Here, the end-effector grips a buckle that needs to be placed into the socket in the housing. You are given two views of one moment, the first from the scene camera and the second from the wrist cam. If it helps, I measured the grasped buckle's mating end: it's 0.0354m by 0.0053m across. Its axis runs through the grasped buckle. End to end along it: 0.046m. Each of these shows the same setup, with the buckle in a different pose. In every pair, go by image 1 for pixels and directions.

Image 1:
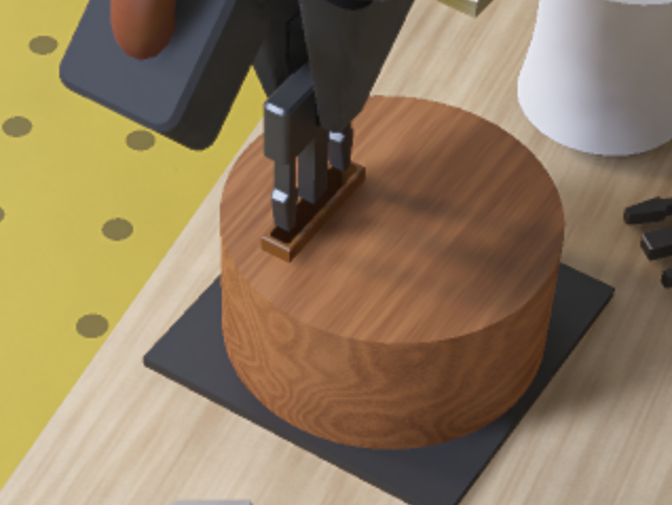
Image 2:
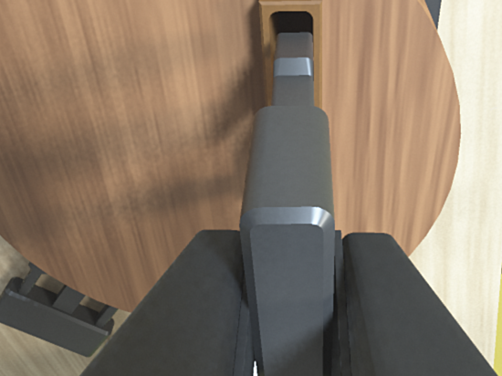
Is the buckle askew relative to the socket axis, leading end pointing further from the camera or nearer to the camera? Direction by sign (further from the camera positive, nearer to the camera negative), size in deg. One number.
0
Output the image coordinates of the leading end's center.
[312, 193]
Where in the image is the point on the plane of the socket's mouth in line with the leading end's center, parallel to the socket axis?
[312, 200]

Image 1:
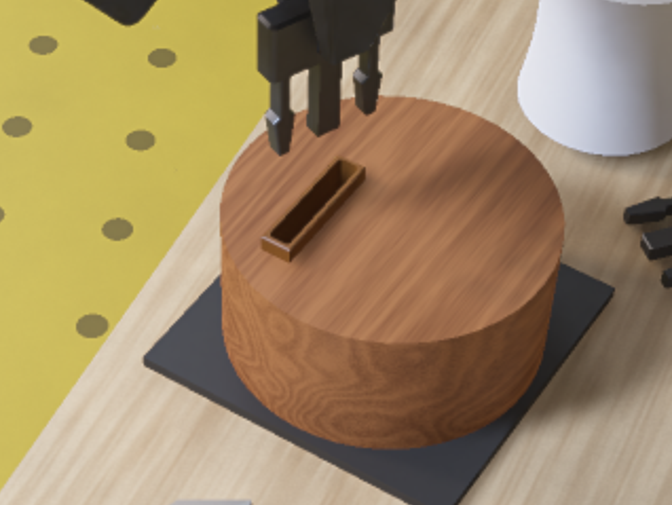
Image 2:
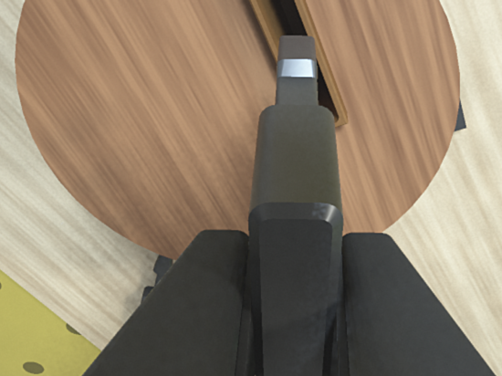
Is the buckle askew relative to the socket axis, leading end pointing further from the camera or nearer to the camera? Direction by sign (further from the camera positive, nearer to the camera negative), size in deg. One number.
0
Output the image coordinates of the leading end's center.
[323, 128]
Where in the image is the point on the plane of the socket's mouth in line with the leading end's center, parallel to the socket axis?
[320, 197]

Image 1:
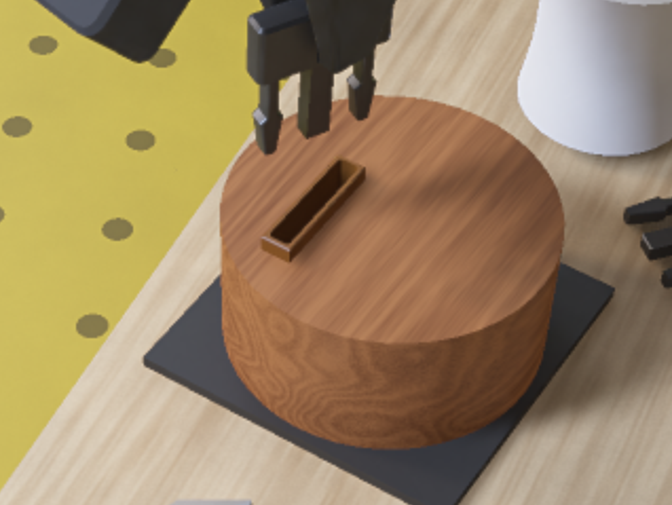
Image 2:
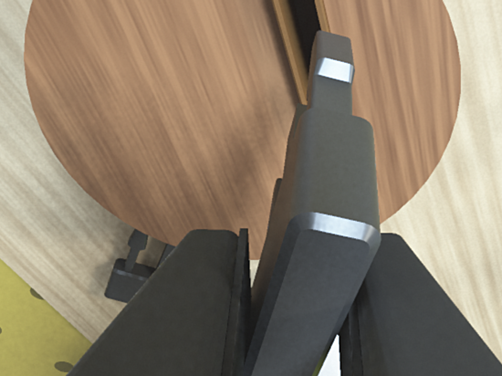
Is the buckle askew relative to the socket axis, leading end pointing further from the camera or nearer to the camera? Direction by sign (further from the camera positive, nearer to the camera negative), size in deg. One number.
3
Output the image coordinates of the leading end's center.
[312, 130]
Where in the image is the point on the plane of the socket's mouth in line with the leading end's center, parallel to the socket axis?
[310, 206]

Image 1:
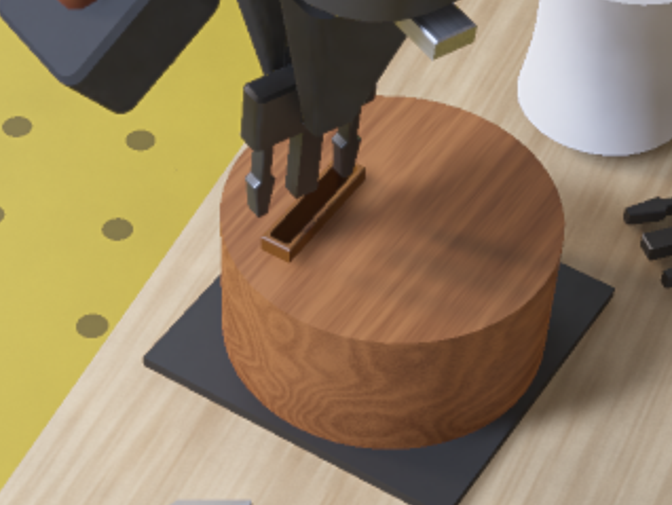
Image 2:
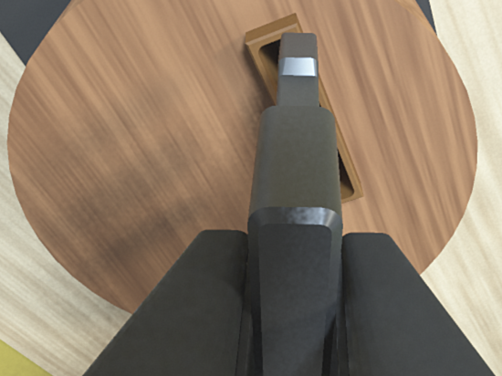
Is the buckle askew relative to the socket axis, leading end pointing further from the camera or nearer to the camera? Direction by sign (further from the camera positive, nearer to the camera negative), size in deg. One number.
2
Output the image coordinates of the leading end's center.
[300, 189]
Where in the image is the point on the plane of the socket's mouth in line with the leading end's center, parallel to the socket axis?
[300, 218]
